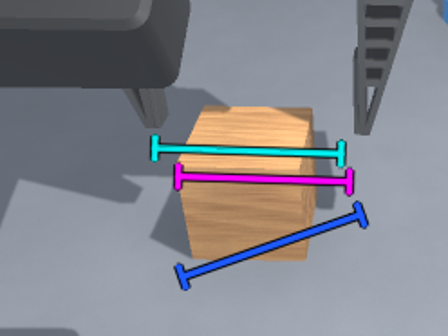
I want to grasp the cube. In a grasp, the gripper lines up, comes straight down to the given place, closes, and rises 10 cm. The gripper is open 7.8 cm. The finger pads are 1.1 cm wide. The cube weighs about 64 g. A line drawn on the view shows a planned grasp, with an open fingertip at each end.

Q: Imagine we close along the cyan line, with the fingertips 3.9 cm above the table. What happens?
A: It's held firmly, and lifts cleanly.
